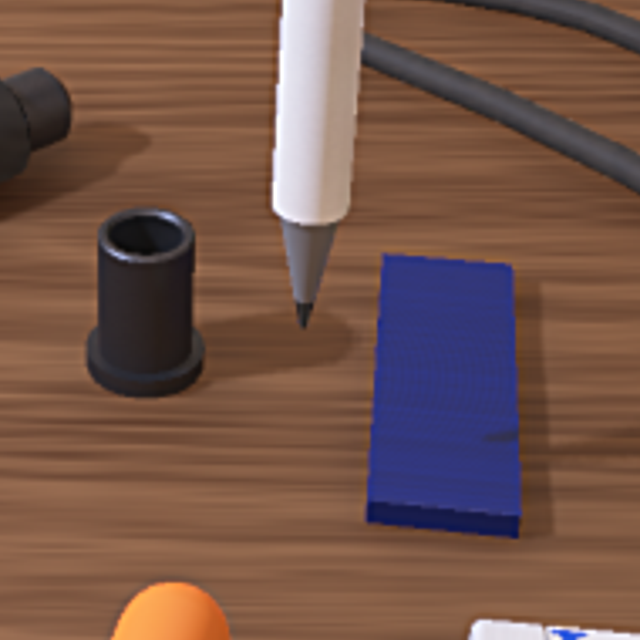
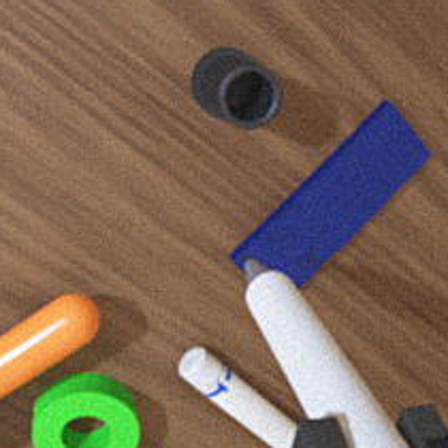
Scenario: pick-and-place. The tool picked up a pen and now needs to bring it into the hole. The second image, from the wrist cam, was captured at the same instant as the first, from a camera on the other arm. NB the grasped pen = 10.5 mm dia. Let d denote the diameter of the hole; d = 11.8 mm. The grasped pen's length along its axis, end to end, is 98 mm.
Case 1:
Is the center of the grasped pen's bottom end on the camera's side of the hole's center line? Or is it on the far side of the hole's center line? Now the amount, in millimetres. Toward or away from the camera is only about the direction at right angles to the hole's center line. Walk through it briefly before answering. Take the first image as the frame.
The first image: leading end at [303, 326], hole at [146, 232]
The second image: leading end at [245, 256], hole at [251, 97]
Let g be the gap along the axis, d the offset away from the first image's camera, and s the offset to the right in the first image
s ≈ 24.0 mm
In the first image it looks -13.2 mm out along the axis: 0.83 g + 0.56 d - 0.03 s = -13.2
In the second image it looks 33.4 mm across the axis (down is positive): -0.98 d + 0.18 s = 33.4
Solving: g = 5.0 mm, d = -29.7 mm
Answer: 29.7 mm to the camera's side
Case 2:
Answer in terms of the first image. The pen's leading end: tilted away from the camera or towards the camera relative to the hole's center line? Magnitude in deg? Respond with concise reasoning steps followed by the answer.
If it were straight, the pen would be seen about 54° from end-on
It's seen about 54° from end-on
Its rear end leans 54 - 54 = 0°
Answer: 0 deg
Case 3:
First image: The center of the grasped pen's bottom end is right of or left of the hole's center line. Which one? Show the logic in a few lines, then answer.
Leading end at [303, 326], hole at [146, 232]
Gap along the axis ≈ 4.6 mm
Pushed straight in, it lands at [301, 352]
Its miss has a component of 158.8 px right
Scale that way ≈ 6.61 px/mm
Offset = 158.8 / 6.61 = 24.0 mm
Answer: right
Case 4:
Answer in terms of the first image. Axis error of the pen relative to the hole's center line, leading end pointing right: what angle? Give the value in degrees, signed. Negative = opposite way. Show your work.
Leading end at [303, 326]
30 mm back along its center line: [314, 148]
If it were straight, that would be at [314, 148]
The difference has a component of 0.0 px left
At about 7.43 px/mm, that's 0.0 / 7.43 = 0.0 mm
Its rear end leans asin(0.0 / 30) = 0° that way
Answer: 0
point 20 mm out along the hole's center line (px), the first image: [147, 123]
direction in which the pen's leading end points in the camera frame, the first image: [0.01, 0.85, 0.53]
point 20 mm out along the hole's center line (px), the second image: [277, 113]
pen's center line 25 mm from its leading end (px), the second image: [275, 302]
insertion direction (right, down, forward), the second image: [0.00, -0.27, 0.96]
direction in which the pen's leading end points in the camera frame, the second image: [0.00, -0.27, 0.96]
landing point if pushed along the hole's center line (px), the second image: [241, 249]
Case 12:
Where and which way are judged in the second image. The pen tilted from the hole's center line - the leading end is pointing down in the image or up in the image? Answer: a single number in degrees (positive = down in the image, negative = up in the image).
0
